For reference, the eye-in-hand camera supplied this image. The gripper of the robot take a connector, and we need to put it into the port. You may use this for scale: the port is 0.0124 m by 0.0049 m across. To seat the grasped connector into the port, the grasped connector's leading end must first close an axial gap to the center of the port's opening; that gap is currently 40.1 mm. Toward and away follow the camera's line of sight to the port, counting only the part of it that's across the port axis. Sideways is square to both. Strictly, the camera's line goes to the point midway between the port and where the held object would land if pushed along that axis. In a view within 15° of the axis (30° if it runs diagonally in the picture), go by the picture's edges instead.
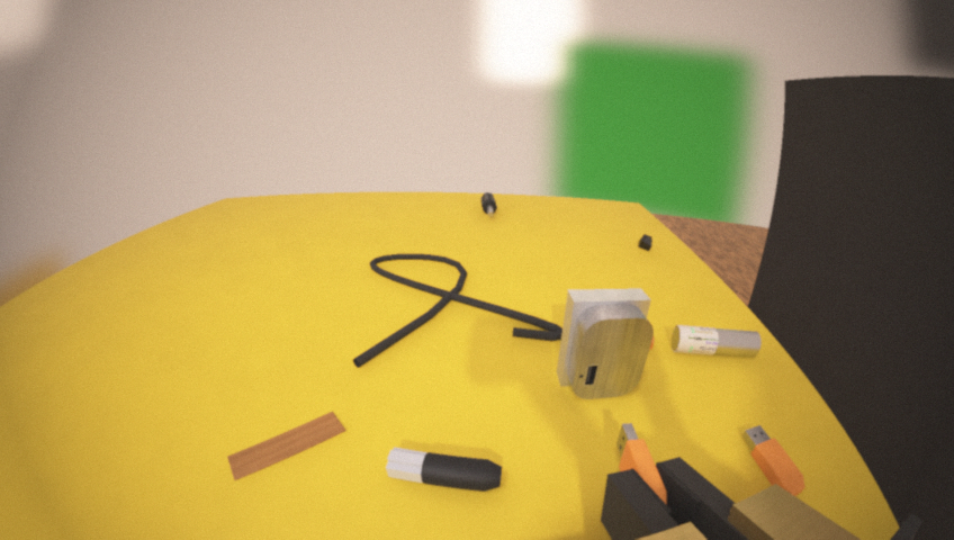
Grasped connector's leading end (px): (623, 433)
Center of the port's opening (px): (591, 375)
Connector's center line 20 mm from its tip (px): (636, 466)
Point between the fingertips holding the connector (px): (640, 488)
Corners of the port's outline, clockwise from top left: (588, 366), (597, 365), (593, 384), (584, 384)
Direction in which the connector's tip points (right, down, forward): [0.08, -0.26, 0.96]
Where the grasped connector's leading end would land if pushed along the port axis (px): (599, 375)
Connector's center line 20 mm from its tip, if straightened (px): (638, 470)
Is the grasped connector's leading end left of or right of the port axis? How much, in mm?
Right, 4 mm
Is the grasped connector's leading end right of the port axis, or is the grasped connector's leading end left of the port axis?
Right
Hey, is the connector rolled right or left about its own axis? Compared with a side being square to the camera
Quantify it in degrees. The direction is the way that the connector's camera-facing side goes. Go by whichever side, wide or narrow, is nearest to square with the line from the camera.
Right, 28 deg
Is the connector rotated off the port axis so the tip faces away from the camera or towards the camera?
Away
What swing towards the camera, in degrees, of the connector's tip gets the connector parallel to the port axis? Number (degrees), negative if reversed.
9
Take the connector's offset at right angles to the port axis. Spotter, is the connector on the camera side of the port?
No
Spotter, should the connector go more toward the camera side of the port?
Yes
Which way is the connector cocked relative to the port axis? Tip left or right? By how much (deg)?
Right, 1 deg
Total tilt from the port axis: 9 deg
